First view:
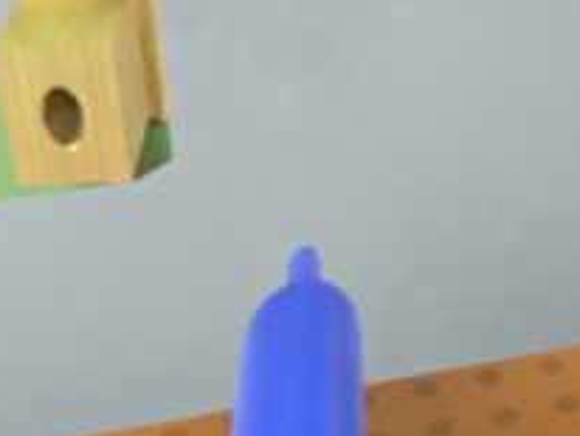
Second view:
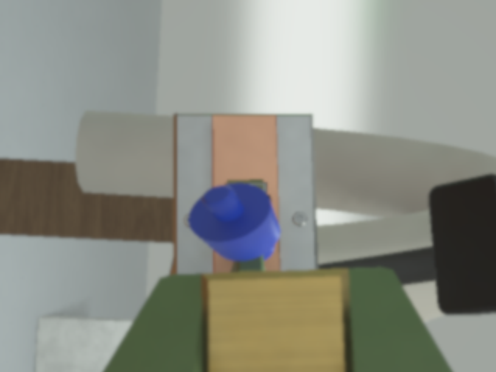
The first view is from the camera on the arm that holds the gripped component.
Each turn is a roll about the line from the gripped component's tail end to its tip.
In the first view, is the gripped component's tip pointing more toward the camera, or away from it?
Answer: away
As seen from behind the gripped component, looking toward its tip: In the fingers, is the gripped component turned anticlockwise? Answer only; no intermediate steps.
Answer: no
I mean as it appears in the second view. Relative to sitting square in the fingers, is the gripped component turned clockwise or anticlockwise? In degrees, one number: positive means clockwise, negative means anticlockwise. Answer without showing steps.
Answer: -16
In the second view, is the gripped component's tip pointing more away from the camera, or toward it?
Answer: toward
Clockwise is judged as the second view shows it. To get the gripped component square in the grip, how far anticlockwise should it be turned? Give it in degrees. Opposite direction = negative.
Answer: -16
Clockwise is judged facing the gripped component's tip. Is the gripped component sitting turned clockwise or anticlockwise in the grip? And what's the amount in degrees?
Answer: 16 deg anticlockwise
